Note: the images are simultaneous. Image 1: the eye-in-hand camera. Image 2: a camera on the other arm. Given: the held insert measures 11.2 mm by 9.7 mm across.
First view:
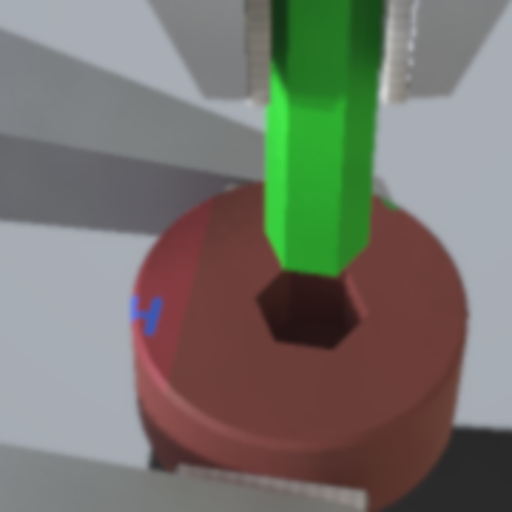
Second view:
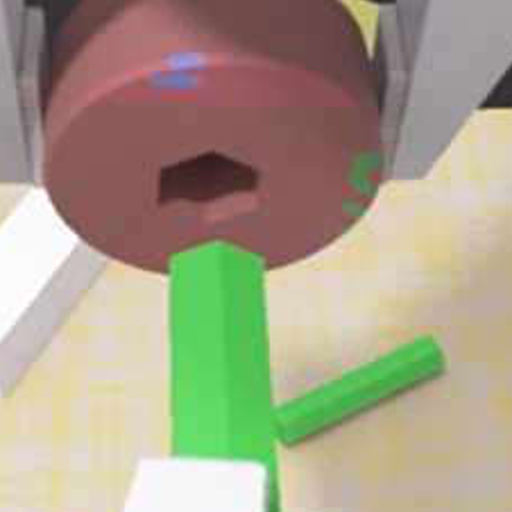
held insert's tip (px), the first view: (316,237)
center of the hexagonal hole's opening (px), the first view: (311,305)
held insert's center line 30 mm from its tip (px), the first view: (324,35)
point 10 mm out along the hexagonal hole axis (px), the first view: (314,248)
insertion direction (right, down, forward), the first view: [-0.02, 0.73, 0.68]
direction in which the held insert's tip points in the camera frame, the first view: [-0.02, 0.73, 0.68]
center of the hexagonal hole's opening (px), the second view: (208,189)
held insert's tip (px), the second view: (215,273)
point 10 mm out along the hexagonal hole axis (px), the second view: (211,261)
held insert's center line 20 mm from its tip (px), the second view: (222,442)
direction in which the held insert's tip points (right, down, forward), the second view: [-0.02, -0.73, 0.68]
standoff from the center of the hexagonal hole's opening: 11.4 mm
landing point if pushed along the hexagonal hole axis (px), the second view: (212,190)
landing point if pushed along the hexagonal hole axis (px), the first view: (313,303)
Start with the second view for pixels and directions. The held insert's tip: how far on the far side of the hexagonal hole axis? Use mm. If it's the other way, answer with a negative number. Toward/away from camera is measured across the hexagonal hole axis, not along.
+0.2
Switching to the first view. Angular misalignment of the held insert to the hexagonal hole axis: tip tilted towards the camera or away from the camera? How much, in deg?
0 degrees
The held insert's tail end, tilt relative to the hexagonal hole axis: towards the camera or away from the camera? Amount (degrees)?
0 degrees
